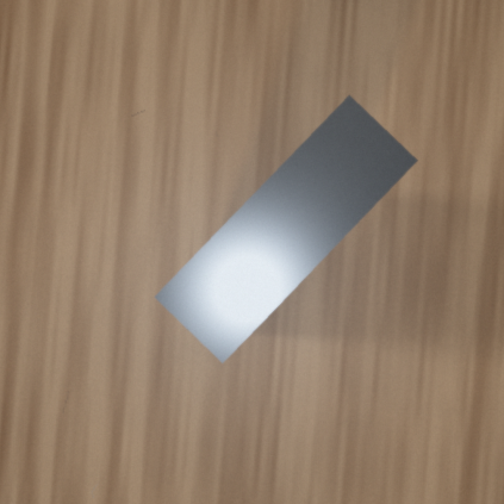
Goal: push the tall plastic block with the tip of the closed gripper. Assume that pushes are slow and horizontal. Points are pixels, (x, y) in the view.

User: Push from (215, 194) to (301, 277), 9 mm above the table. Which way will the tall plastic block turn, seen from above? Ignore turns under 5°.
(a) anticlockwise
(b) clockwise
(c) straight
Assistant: b
